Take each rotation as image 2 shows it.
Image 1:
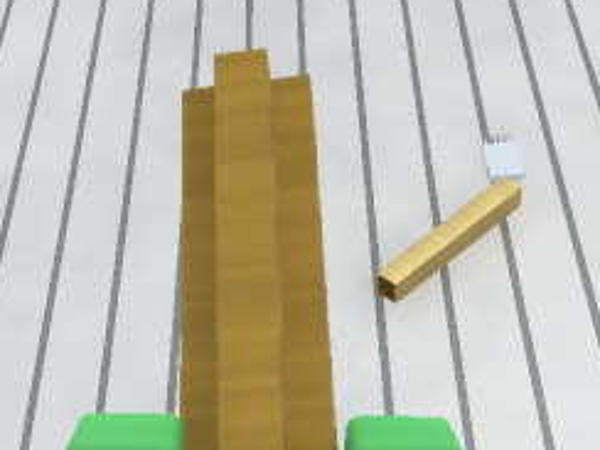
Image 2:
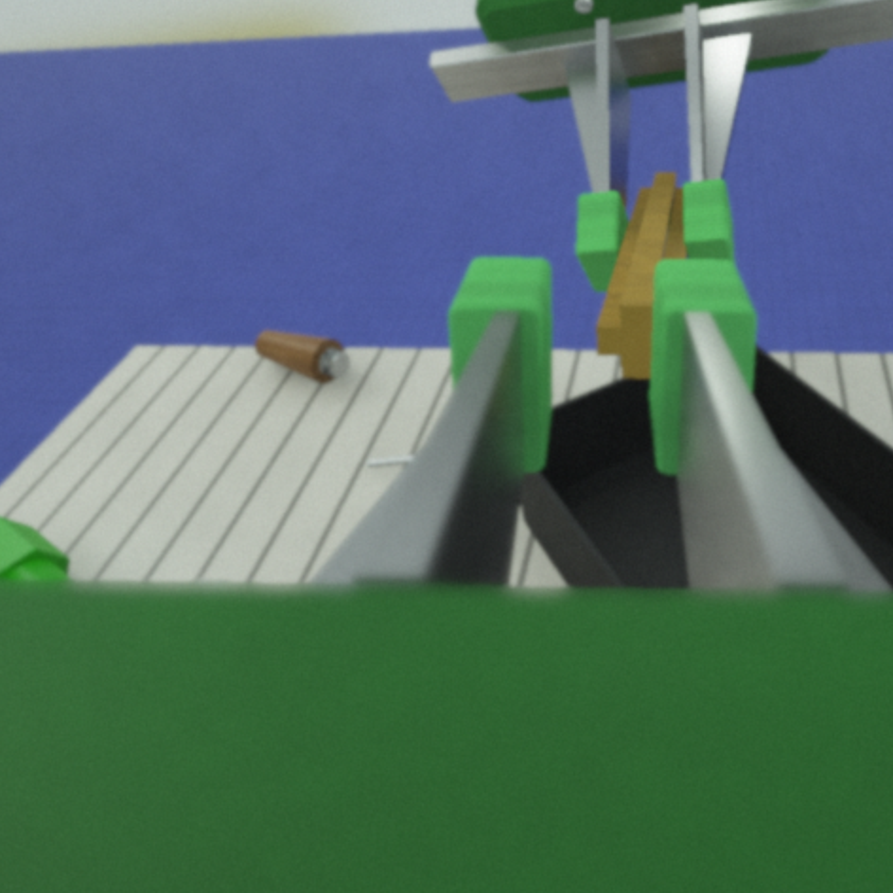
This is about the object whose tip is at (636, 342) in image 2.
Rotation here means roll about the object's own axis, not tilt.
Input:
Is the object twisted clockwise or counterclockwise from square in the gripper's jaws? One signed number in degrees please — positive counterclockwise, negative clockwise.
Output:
-8

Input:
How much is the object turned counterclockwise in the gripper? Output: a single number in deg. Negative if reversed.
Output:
-8

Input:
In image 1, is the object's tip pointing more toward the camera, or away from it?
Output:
away
